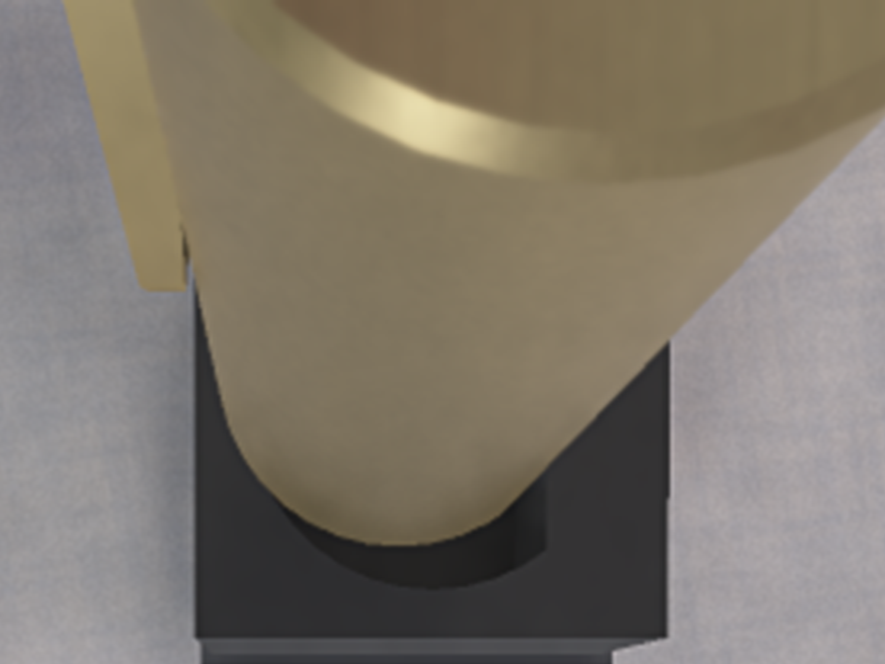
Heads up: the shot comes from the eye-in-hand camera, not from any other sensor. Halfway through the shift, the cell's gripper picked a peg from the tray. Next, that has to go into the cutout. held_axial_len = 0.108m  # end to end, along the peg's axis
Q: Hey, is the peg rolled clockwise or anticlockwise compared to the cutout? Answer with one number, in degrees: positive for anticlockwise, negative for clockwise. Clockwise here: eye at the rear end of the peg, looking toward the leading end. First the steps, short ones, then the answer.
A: Across its leading end, its midline runs from [269, 366] to [527, 366]
Matched to the cutout, that would run from [269, 366] to [527, 366]
So it's rolled about 0°
Answer: 0

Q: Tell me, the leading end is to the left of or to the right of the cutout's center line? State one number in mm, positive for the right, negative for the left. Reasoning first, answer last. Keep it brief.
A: Leading end at [398, 366], cutout at [433, 405]
Gap along the axis ≈ 18.3 mm
Pushed straight in, it lands at [387, 403]
Its miss has a component of 45.2 px to the left
Scale that way ≈ 9.02 px/mm
Offset = 45.2 / 9.02 = 5.0 mm
Answer: -5.0

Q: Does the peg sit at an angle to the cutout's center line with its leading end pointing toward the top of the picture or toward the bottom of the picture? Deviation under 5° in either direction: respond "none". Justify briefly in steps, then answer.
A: Leading end at [398, 366]
50 mm back along its center line: [445, 201]
If it were straight, that would be at [445, 202]
The difference has a component of 0.7 px toward the top of the picture
At about 14.81 px/mm, that's 0.7 / 14.81 = 0.0 mm
Its rear end leans asin(0.0 / 50) = 0° that way
Answer: none
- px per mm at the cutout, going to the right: 9.0
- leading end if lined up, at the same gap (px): [448, 368]
